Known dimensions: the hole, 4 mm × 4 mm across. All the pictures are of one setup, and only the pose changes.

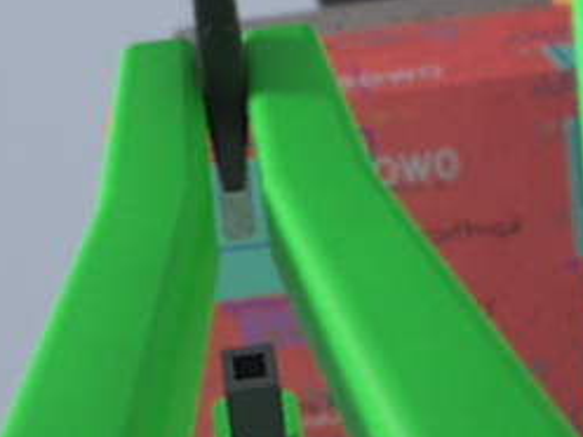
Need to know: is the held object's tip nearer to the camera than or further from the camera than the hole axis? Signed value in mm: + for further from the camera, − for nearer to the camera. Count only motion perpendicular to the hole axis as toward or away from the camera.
-2.0
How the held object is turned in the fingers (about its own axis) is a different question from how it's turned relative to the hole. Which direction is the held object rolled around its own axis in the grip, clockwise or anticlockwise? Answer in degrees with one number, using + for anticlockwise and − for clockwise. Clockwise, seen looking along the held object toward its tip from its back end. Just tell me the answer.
0
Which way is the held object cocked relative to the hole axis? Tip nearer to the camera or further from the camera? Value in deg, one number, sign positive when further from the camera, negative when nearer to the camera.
-3
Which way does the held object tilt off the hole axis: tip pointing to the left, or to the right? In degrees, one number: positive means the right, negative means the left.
-1
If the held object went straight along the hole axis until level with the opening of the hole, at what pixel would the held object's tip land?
[257, 378]

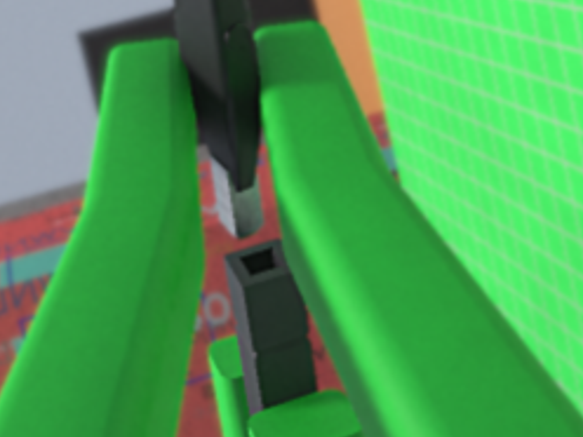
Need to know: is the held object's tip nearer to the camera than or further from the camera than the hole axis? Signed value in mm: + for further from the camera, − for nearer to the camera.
3.5
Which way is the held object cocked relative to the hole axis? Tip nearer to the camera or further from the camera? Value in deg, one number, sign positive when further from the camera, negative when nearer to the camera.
7
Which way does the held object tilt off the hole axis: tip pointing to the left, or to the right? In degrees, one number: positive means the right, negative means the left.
-1
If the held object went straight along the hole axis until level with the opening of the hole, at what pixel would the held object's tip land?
[245, 245]

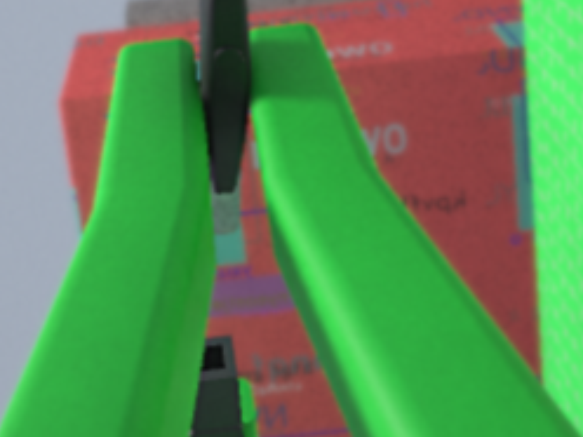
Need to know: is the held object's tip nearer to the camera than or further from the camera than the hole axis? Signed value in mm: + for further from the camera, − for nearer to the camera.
-1.9
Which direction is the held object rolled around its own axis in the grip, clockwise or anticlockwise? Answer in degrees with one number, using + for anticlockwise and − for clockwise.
1
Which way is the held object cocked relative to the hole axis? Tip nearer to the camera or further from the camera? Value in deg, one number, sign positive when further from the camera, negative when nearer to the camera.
4
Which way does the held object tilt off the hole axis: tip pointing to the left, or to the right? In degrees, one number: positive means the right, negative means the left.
-4
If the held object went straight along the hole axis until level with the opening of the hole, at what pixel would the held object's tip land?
[235, 367]

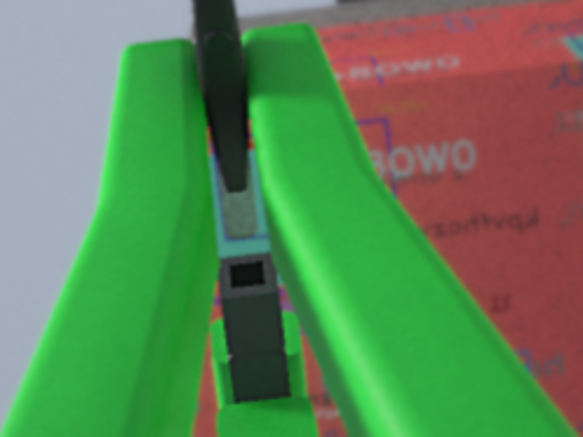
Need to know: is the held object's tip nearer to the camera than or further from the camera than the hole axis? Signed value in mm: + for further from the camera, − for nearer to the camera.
0.0
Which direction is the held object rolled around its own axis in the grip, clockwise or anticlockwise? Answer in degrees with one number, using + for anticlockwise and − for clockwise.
0
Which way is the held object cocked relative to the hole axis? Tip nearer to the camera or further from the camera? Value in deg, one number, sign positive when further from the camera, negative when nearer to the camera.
0
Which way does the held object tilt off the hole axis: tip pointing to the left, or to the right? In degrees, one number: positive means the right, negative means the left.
0
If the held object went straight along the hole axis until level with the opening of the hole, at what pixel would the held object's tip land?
[247, 274]

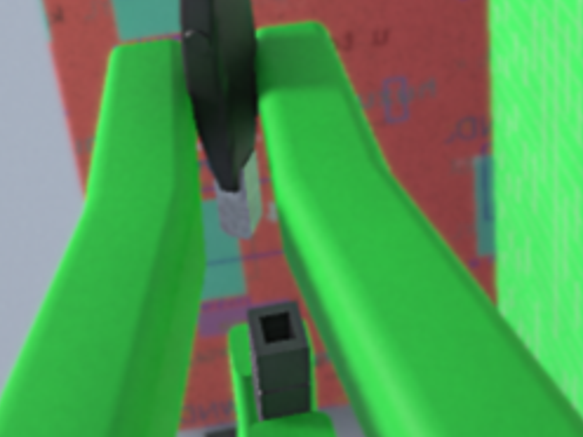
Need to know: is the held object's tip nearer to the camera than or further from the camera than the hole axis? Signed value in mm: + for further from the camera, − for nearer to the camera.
-1.9
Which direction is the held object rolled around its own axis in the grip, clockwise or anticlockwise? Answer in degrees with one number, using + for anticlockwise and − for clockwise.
-25
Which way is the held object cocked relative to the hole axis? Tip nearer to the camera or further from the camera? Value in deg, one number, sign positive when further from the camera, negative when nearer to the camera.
-14
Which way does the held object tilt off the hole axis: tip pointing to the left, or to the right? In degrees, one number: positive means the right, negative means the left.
2
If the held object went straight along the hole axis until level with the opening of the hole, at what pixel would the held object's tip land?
[253, 343]

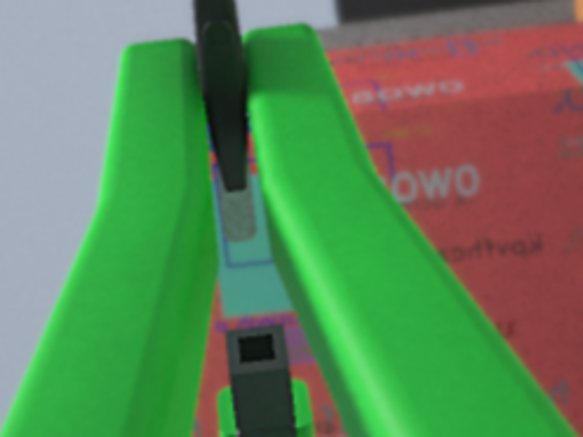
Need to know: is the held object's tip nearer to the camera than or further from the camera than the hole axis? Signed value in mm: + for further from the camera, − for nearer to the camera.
5.2
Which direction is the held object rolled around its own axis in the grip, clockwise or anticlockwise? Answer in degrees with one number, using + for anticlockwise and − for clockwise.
0
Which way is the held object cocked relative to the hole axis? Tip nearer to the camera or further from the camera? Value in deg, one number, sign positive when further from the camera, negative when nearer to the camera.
-3
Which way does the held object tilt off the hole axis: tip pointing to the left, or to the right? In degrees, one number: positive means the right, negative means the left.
0
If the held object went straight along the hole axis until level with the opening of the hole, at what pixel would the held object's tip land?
[250, 315]

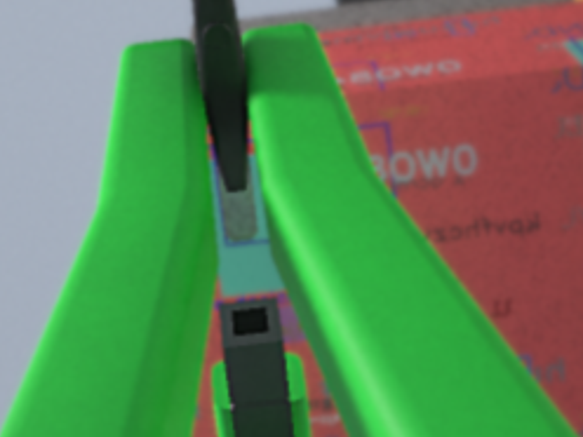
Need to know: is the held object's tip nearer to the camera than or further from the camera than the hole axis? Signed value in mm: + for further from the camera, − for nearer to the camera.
4.9
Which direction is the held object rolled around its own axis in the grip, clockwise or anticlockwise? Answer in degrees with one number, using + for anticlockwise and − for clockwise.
0
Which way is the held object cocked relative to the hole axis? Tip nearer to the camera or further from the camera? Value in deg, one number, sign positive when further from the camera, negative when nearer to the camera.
-3
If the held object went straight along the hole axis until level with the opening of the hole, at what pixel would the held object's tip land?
[248, 290]

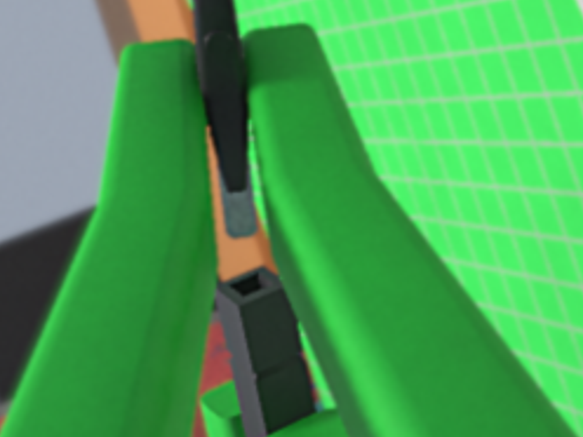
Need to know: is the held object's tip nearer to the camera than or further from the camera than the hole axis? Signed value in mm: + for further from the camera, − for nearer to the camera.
-2.1
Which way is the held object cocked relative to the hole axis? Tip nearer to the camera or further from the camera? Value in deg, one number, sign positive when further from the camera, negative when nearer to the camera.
16
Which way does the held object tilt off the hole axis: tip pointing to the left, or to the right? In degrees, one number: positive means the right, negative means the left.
-4
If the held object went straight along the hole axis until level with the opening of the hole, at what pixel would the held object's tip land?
[255, 292]
